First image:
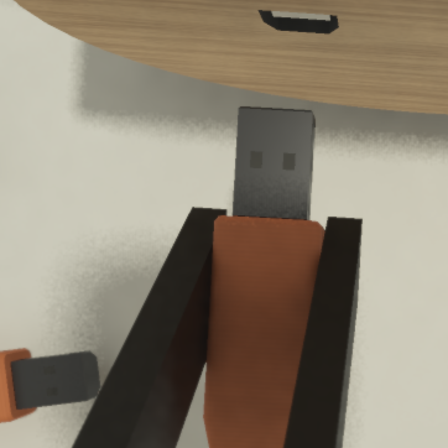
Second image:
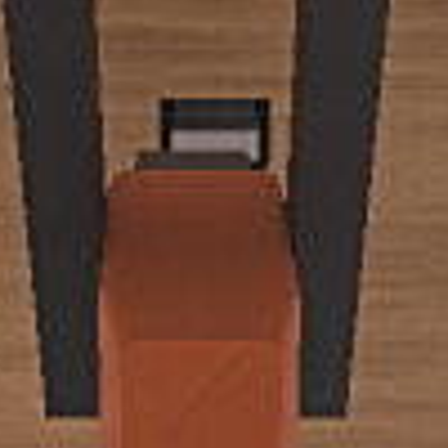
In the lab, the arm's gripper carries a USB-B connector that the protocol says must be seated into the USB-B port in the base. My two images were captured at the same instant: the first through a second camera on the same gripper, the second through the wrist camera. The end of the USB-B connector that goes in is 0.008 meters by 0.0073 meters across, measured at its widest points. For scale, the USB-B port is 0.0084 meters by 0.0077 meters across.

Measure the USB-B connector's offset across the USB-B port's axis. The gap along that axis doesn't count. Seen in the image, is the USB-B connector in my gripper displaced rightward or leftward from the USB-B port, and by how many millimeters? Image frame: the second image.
Leftward, 1.7 mm

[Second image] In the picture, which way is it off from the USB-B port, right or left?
left

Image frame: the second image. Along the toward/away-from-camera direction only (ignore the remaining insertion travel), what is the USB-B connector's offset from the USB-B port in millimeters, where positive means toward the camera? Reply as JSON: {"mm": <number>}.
{"mm": -0.6}

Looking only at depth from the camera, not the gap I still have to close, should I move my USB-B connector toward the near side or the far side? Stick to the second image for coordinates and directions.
Toward the near side.
